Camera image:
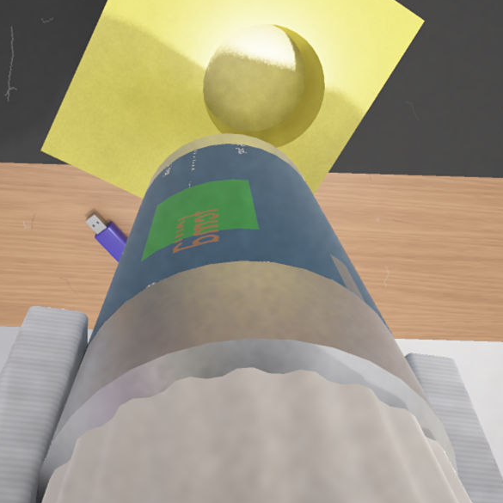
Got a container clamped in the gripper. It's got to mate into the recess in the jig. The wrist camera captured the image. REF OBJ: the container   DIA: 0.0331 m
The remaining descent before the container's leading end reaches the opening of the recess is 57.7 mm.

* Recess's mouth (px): [264, 89]
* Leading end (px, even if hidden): [227, 213]
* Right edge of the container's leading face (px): [299, 211]
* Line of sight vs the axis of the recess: 12°
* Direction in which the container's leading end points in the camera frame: [-0.05, -0.36, 0.93]
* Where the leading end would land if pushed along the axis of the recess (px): [210, 142]
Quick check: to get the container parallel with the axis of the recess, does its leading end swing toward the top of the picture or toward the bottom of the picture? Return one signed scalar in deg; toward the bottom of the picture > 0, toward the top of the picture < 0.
-1
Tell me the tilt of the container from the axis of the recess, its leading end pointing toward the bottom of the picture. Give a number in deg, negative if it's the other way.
1
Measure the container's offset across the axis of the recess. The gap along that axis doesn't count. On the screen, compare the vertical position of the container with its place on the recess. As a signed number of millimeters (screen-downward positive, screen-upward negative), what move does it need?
-15.6 mm
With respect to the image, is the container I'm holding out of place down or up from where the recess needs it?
down
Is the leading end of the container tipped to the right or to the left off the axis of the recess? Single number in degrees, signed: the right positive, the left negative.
4
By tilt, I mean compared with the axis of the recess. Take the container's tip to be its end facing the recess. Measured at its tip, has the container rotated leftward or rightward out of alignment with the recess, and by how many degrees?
Rightward, 4°
